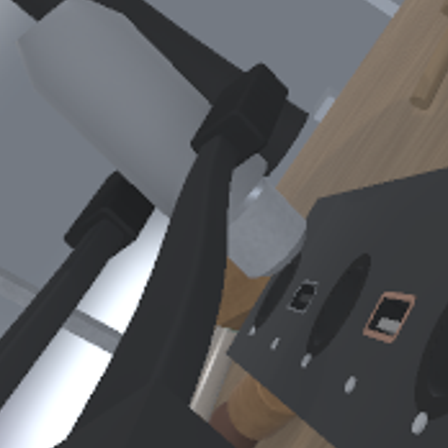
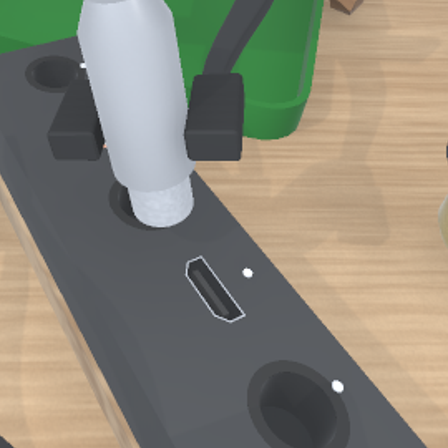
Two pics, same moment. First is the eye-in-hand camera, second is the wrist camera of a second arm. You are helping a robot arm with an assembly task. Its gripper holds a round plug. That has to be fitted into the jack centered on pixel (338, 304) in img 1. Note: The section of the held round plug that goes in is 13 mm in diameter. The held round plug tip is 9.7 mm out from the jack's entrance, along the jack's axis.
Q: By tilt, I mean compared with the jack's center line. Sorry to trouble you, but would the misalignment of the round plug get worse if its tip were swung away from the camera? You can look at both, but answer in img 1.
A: Yes

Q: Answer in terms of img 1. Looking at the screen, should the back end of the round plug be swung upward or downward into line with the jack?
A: downward

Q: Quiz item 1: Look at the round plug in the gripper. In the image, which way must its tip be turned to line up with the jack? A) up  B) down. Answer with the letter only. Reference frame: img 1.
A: A

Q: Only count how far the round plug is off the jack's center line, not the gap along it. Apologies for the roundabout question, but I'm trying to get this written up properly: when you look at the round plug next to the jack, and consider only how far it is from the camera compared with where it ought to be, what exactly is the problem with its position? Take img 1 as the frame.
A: It's too far from the camera

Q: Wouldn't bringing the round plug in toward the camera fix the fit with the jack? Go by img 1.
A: Yes
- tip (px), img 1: [284, 254]
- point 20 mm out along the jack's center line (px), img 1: [229, 240]
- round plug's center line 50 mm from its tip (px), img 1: [63, 36]
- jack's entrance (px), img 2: [146, 199]
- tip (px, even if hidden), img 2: [164, 210]
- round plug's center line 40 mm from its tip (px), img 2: [131, 55]
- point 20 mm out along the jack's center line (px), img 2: [156, 139]
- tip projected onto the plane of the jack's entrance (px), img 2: [158, 238]
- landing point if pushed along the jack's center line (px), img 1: [332, 283]
